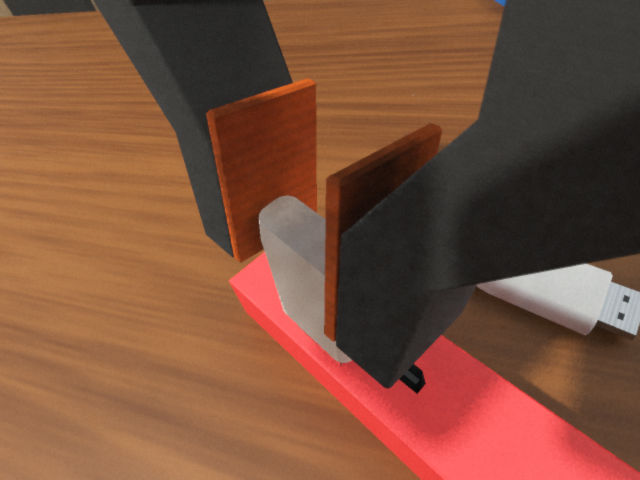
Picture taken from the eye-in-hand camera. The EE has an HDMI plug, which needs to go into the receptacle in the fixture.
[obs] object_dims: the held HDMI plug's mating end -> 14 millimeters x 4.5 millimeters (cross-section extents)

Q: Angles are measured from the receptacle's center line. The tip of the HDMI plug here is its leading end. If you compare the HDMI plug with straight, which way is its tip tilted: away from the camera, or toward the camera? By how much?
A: Away from the camera, 5 degrees

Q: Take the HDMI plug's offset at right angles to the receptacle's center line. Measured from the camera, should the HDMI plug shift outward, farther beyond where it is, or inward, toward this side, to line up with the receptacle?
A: Inward

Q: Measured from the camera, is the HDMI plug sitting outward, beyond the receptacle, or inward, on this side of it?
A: Outward

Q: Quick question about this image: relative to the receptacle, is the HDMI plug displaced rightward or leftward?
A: It's displaced leftward.

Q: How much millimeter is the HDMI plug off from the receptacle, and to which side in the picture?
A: 15.9 mm to the left

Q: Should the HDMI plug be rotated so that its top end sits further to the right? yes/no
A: no

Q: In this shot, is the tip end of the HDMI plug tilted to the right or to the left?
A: It's tilted to the left.
